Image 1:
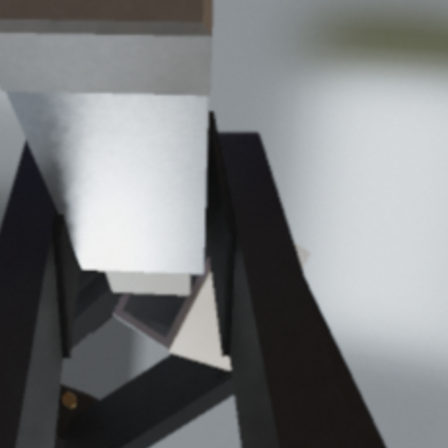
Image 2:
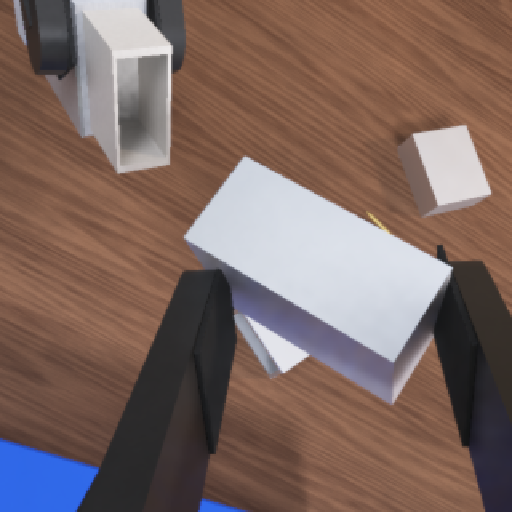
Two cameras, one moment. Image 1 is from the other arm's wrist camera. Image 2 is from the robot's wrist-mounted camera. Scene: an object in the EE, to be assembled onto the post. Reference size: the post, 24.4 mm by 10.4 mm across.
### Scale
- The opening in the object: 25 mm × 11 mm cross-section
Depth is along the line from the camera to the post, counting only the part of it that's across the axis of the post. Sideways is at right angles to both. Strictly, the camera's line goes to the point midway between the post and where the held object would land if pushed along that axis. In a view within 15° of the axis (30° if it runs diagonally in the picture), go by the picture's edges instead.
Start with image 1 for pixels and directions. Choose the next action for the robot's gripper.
Tilt the object's back end 28.0° left, pivoting on its leading end. Twist it 30.1° clockwise, as seen from its back end. Move the object 2.3 mm left and 2.6 mm towards the camera. Then guide it straight on.
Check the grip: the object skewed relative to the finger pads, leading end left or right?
Left
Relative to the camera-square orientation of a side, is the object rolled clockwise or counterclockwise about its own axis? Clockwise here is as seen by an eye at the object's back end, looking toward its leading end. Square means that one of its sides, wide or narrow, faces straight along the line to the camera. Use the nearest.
Counterclockwise
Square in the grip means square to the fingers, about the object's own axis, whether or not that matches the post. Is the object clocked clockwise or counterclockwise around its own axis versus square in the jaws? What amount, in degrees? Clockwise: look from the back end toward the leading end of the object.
6.3° counterclockwise
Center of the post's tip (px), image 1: (155, 209)
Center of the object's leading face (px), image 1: (175, 262)
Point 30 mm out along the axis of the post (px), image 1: (163, 269)
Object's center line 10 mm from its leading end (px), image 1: (201, 274)
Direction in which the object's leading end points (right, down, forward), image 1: [-0.53, -0.32, -0.78]
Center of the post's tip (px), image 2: (143, 112)
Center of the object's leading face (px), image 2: (234, 237)
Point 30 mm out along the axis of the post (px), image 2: (211, 207)
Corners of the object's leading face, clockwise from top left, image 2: (243, 155), (274, 238), (227, 304), (181, 236)
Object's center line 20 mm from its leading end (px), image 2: (342, 300)
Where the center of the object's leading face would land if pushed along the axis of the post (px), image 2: (153, 125)
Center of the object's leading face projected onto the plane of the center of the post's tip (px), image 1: (169, 190)
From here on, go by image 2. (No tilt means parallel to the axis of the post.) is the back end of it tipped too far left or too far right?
right
